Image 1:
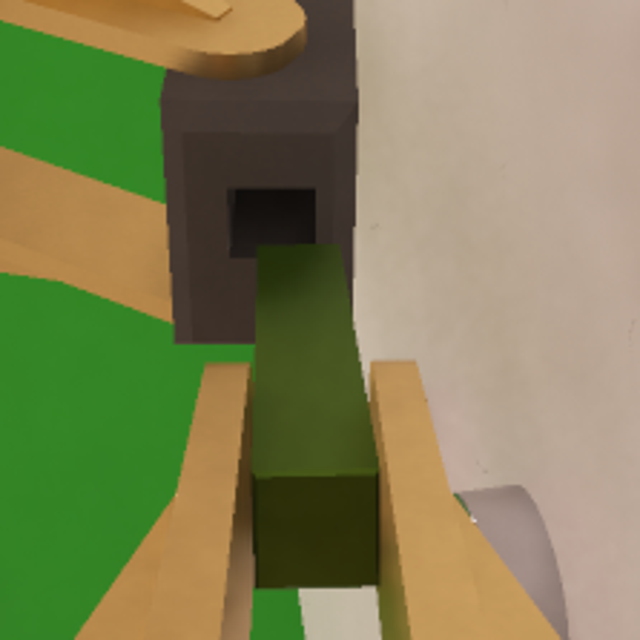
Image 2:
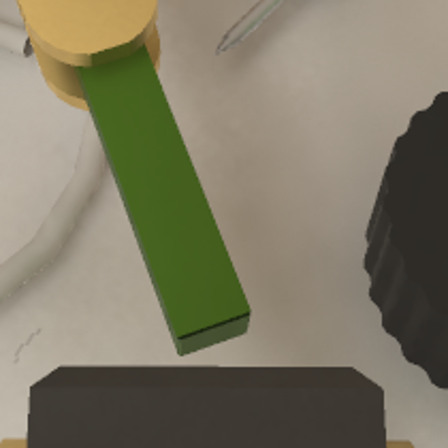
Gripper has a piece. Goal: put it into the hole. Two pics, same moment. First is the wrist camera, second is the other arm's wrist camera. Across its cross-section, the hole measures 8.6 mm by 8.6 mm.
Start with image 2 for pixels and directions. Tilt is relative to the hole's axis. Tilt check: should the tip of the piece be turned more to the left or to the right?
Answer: left
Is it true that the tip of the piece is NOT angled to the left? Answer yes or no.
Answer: yes
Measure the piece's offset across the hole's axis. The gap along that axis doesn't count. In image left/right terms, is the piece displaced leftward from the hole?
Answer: No
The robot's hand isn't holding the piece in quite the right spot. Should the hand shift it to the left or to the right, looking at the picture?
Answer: It should shift it to the left.
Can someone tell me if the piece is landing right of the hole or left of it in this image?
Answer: It's landing right of it.
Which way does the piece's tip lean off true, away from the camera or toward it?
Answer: Toward
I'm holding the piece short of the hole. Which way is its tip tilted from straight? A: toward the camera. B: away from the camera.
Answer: A
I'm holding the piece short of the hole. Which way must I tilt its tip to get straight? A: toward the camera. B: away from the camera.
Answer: B
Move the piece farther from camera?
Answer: No
